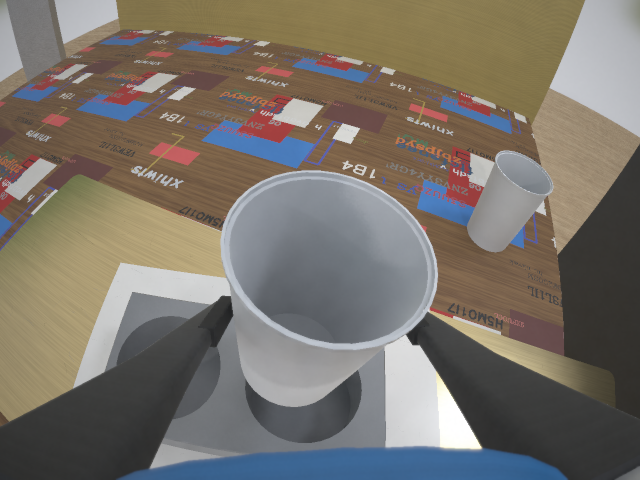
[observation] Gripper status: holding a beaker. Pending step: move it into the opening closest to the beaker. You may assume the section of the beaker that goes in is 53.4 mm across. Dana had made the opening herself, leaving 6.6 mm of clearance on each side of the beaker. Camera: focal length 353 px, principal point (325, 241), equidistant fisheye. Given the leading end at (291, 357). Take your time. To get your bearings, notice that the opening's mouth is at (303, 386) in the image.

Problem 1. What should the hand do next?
Swing the beaker's tail end 6° left, pivoting on its leading end. Shift the beaker 8.5 mm right and 8.2 mm towards the camera. Then slide it straight in.
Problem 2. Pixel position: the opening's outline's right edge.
(361, 391)
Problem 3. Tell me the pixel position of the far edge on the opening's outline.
(309, 334)
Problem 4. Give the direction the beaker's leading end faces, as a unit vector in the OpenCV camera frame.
[-0.22, 0.63, 0.75]
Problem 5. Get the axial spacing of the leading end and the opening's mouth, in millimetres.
22.4 mm
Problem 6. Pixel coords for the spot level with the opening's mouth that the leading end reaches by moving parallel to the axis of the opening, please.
(290, 371)
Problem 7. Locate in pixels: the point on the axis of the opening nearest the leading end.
(306, 374)
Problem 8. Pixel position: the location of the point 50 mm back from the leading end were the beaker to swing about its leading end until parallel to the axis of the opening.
(294, 312)
